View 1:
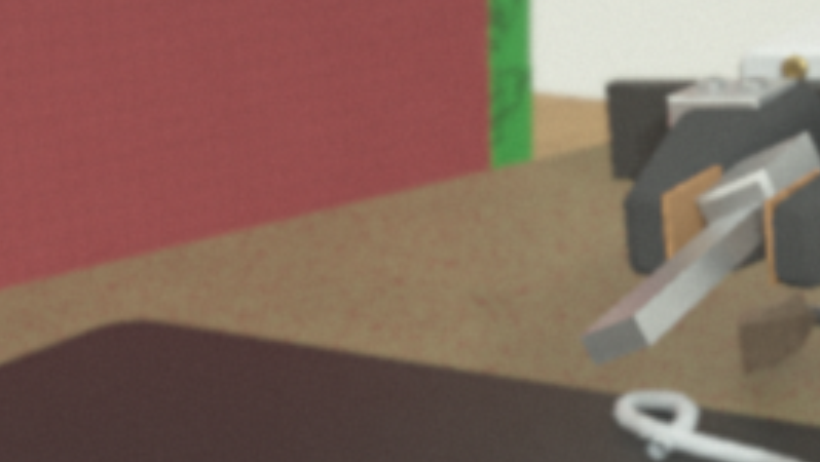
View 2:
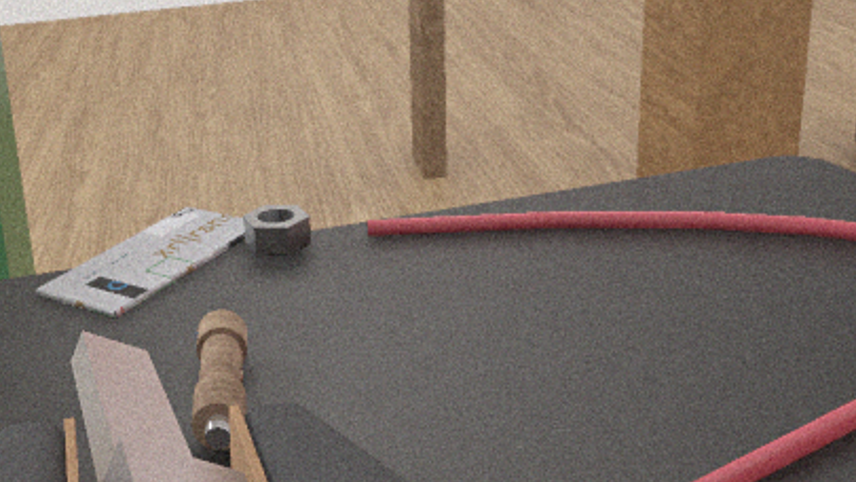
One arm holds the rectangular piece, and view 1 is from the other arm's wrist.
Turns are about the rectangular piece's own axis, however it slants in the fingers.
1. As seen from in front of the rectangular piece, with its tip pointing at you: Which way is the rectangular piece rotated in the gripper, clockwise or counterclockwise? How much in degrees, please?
23° counterclockwise
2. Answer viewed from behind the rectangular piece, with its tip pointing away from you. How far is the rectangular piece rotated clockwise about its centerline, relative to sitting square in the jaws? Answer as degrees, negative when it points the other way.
+23
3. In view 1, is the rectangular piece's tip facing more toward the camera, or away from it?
Toward
